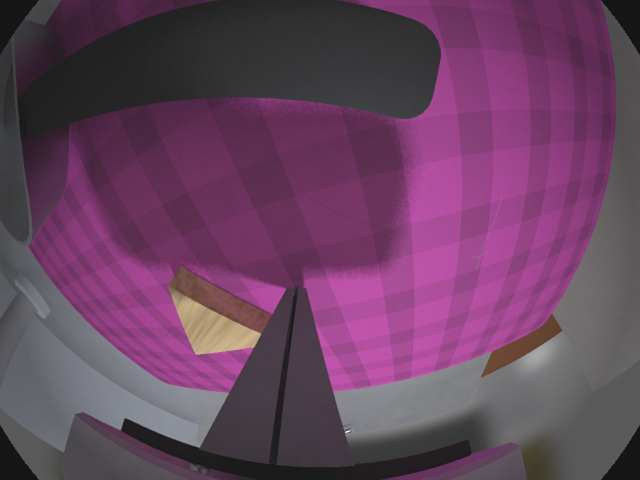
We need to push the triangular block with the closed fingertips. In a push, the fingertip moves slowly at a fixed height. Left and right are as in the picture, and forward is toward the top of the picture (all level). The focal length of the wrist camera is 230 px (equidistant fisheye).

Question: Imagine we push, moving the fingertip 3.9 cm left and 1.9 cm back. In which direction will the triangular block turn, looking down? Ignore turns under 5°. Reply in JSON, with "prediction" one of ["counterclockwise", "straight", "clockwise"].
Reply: {"prediction": "straight"}

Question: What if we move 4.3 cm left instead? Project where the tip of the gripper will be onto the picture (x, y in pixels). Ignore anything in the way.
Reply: (211, 289)

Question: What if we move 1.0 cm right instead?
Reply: (318, 293)
